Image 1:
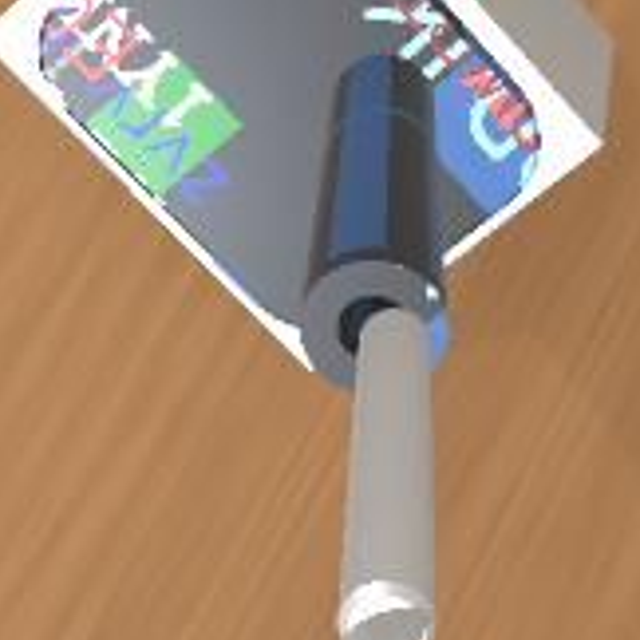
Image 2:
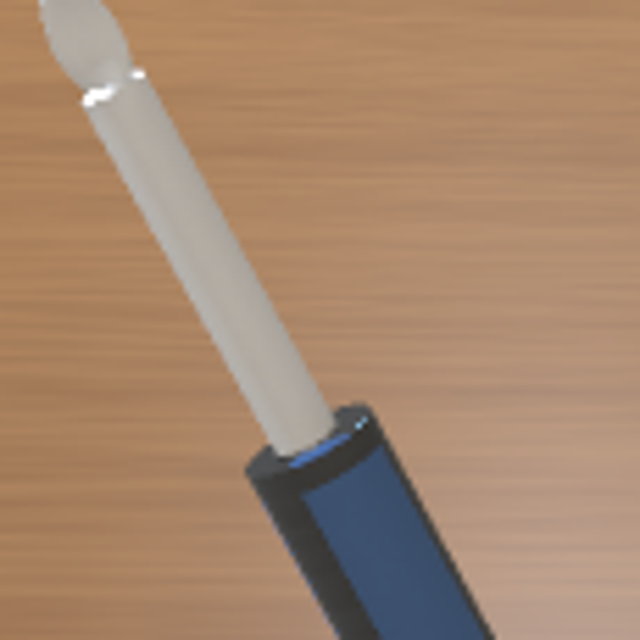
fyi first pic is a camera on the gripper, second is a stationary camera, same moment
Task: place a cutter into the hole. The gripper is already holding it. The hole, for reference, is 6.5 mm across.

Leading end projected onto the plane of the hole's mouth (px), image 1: [394, 336]
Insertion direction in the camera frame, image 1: [0.02, -0.29, 0.96]
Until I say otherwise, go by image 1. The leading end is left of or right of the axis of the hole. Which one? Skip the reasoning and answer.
Right
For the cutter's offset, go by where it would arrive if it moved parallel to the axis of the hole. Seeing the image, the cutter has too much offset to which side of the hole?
The right
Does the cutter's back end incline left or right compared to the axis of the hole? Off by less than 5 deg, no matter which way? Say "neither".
neither
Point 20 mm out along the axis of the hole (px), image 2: [205, 252]
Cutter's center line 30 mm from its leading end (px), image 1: [388, 553]
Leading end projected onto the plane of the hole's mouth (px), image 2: [310, 445]
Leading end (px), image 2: [309, 443]
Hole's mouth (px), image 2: [308, 440]
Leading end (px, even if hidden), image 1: [394, 337]
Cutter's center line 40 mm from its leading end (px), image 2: [95, 56]
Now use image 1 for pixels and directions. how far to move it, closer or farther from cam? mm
closer, 0.7 mm
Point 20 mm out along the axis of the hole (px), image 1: [367, 458]
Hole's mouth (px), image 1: [373, 328]
